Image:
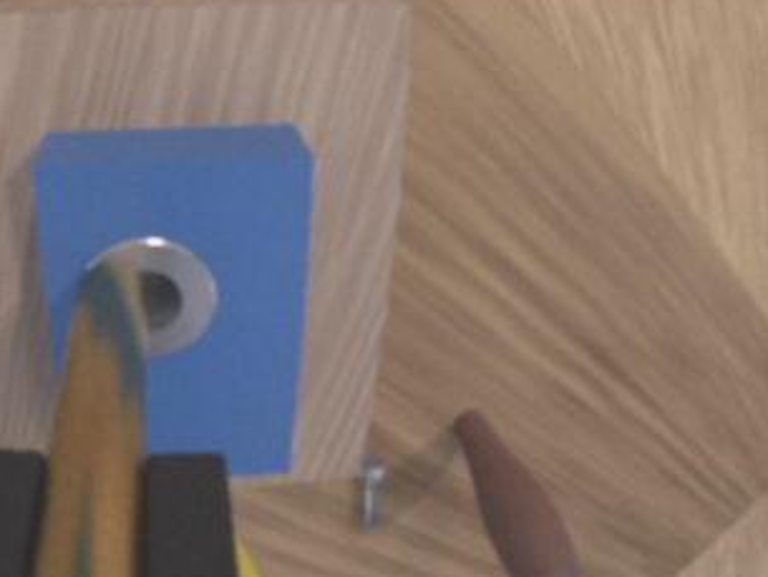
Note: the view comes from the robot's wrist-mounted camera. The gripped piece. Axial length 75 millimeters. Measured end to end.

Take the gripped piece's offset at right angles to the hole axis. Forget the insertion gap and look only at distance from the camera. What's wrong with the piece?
Too close to the camera.
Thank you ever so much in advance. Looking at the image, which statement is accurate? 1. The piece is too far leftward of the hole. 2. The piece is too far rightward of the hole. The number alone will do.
1
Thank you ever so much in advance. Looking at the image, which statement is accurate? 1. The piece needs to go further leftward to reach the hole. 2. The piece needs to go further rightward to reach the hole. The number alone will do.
2
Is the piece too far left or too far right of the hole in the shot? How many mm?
Left, 7 mm
